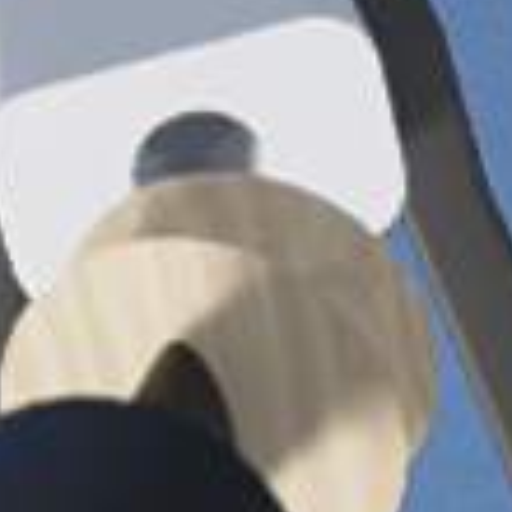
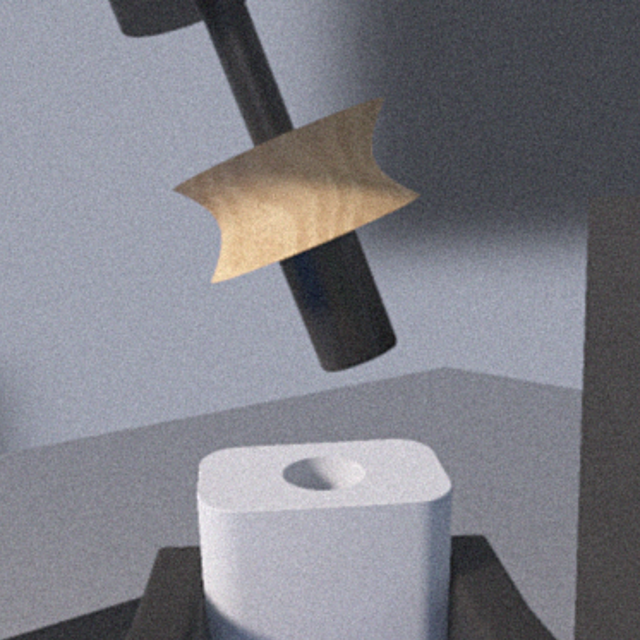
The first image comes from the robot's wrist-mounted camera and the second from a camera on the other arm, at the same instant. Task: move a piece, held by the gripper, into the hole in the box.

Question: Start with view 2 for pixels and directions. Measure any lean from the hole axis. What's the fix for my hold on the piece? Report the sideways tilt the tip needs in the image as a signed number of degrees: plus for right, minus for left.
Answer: -21°
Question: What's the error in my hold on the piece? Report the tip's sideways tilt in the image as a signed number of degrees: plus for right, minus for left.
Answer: 21°
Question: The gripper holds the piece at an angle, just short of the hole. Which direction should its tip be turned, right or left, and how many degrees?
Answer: Left, 21 degrees
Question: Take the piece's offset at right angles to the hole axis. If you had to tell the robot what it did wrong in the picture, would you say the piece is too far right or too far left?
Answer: I'd say it's too far right.
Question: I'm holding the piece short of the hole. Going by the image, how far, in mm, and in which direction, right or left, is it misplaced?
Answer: 6 mm, right
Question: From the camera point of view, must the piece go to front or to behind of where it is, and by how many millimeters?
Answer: To behind, 1 mm
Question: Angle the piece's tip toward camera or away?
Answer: away
